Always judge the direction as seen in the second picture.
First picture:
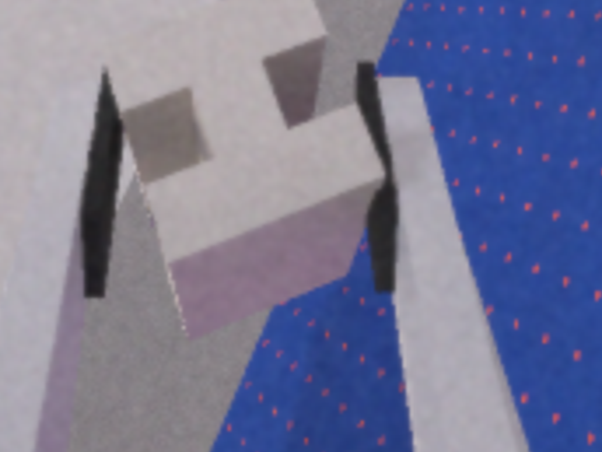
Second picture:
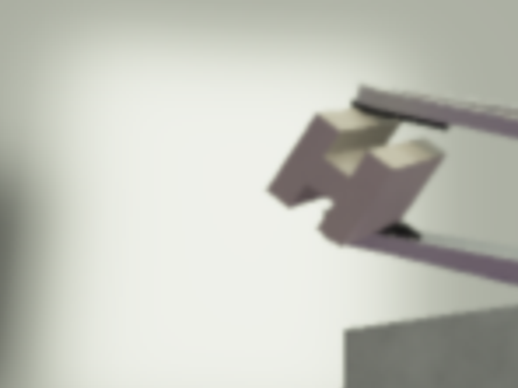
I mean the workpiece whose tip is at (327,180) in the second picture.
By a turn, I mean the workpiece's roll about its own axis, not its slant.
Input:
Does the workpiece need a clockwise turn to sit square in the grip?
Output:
no
